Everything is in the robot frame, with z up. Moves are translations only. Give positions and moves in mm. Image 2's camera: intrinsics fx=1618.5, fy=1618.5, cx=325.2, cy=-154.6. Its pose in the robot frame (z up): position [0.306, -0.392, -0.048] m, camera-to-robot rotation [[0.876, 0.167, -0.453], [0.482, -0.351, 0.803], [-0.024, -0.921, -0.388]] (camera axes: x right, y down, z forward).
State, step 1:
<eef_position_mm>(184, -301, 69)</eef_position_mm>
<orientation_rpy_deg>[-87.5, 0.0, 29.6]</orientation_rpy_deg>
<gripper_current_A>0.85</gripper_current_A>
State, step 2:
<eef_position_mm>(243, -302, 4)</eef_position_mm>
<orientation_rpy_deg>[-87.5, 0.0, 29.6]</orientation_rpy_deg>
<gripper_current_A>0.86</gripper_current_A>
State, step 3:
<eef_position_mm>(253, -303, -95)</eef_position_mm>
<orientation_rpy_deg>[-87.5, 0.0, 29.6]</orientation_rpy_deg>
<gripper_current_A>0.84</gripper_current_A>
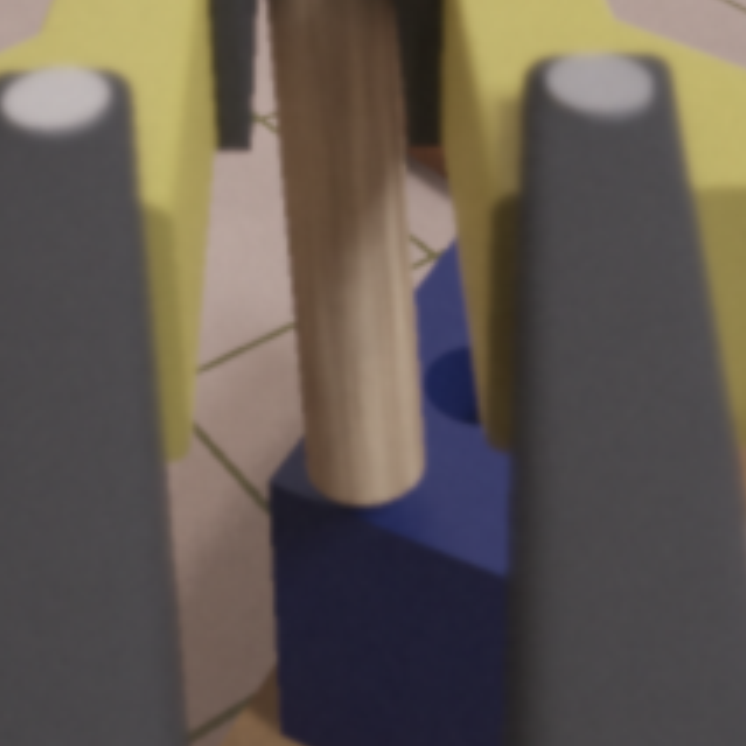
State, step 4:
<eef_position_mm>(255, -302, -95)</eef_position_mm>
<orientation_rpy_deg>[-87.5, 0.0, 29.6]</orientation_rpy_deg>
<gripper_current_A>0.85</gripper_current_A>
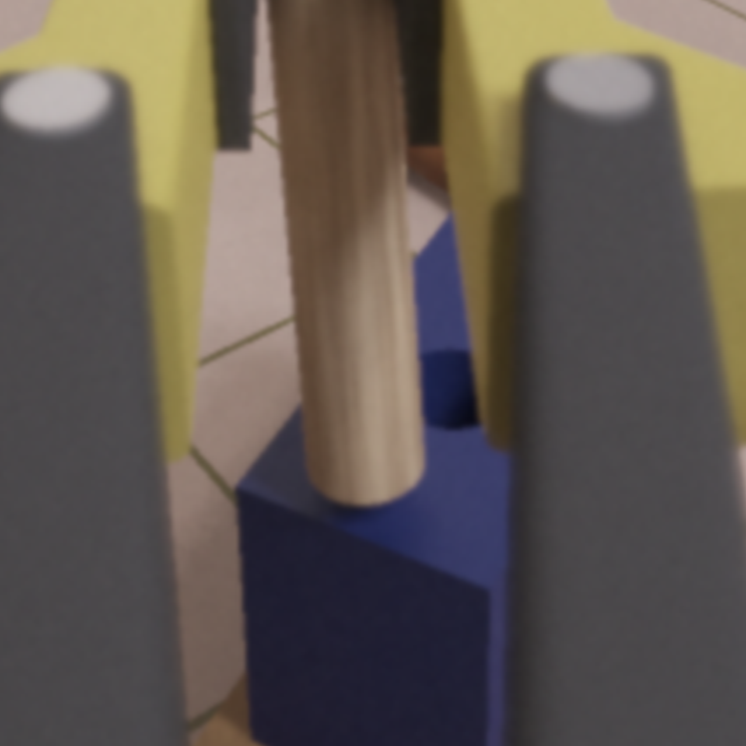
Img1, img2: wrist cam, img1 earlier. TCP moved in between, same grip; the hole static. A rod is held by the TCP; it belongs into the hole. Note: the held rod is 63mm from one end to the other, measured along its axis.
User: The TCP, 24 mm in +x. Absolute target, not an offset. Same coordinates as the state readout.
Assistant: (279, -302, -95)

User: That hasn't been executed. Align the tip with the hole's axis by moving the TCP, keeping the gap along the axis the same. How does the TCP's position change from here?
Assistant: (1, 14, 0)

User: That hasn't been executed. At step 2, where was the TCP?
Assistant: (243, -302, 4)

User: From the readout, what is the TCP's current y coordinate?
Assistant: -302 mm
